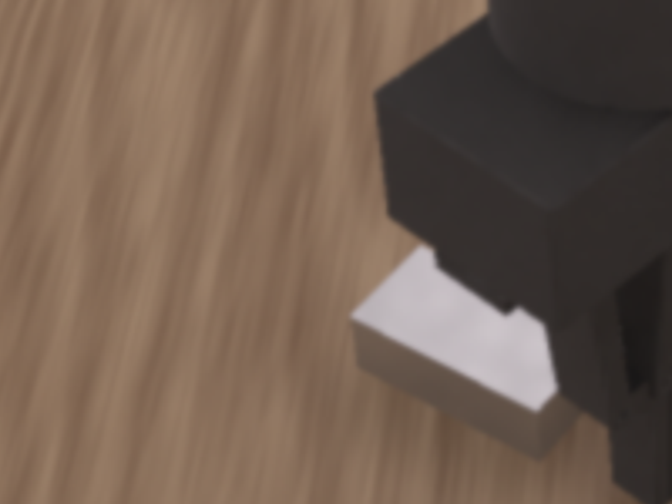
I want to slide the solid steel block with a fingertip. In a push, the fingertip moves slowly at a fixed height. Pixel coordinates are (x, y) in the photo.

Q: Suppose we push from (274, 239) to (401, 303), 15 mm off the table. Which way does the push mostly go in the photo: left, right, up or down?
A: right

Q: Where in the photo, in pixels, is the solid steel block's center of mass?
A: (478, 351)

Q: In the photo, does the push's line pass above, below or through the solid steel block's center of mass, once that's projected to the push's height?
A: Through it

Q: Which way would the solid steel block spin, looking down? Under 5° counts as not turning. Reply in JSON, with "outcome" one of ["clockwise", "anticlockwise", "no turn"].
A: {"outcome": "no turn"}
